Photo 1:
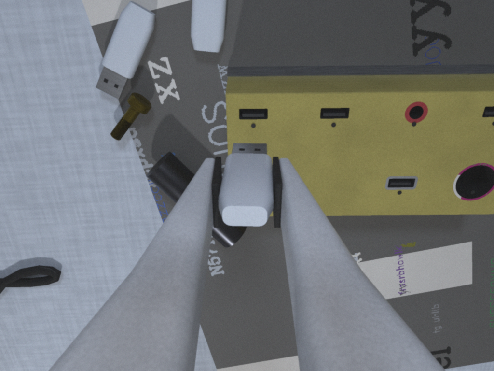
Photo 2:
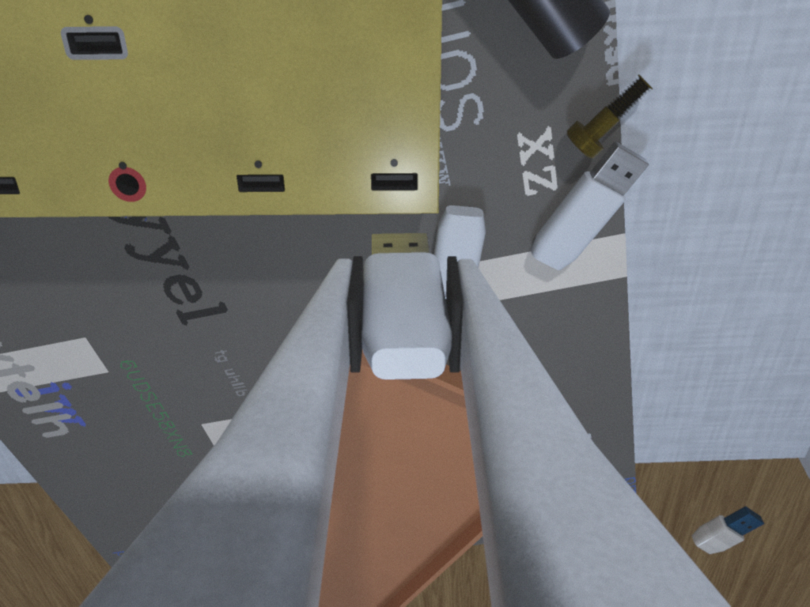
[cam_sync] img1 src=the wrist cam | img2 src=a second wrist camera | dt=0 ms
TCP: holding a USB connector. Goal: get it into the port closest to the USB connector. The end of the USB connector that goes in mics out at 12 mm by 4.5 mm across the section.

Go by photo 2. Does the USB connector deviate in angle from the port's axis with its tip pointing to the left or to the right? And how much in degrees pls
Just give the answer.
2° left
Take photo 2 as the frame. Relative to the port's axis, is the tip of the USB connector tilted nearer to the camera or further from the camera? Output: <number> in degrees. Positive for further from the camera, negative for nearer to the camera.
-1
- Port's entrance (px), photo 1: [253, 114]
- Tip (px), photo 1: [250, 148]
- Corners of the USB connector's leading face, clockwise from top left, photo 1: [233, 142], [267, 143], [266, 154], [233, 154]
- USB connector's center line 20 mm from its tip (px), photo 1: [248, 175]
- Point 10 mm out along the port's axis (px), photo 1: [253, 122]
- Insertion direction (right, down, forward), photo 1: [0.00, -0.51, 0.86]
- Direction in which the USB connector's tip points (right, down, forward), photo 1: [0.04, -0.49, 0.87]
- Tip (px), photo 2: [399, 242]
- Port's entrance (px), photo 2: [394, 182]
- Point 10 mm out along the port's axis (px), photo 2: [393, 196]
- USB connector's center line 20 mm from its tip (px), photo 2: [403, 289]
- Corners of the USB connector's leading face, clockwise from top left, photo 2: [371, 233], [427, 232], [427, 251], [372, 252]
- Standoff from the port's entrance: 35.7 mm
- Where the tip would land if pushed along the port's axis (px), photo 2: [400, 183]
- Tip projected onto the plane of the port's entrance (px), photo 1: [249, 113]
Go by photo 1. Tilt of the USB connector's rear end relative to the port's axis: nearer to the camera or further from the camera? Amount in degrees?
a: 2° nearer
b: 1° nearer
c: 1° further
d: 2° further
a
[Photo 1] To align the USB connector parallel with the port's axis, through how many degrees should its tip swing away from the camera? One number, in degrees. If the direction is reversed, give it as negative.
-2
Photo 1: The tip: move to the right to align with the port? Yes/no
Yes
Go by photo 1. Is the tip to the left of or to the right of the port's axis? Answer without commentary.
Left
